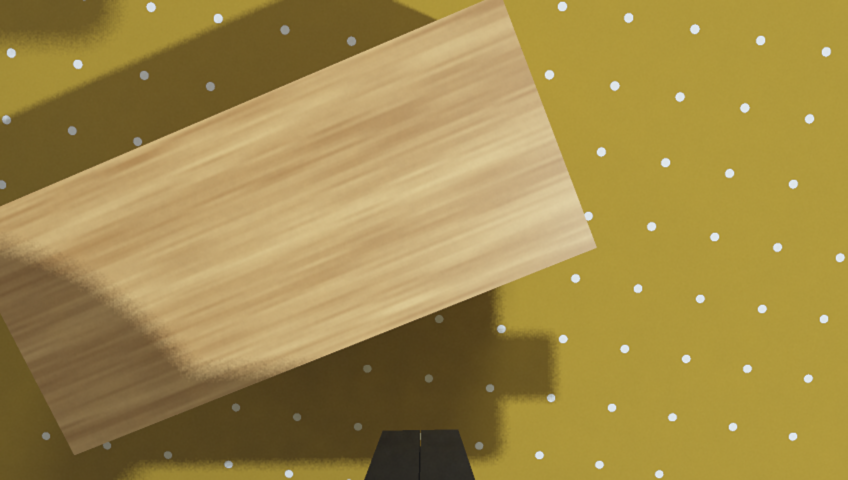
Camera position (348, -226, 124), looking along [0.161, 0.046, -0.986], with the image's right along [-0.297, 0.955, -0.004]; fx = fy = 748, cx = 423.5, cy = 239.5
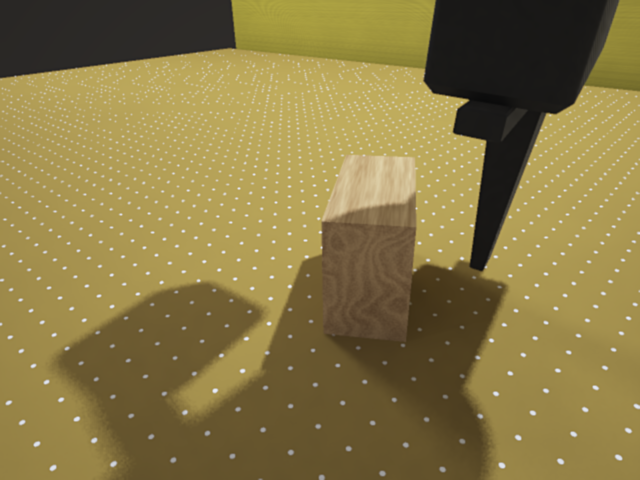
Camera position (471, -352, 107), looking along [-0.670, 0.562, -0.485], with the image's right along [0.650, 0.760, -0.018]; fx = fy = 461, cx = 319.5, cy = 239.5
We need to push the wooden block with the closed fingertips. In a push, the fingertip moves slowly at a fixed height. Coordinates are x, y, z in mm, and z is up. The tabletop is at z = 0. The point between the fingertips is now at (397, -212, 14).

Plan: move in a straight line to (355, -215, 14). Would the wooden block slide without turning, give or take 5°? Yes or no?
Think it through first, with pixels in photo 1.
The push goes from (420, 441) to (485, 179).
In photo 1, it goes mostly up.
The center of mass is at (308, 210). Projected to the push's height, it's at (316, 203).
The push's line passes right of the center of mass.
Pushing up, right of the center of mass, turns it counterclockwise.
Answer: No
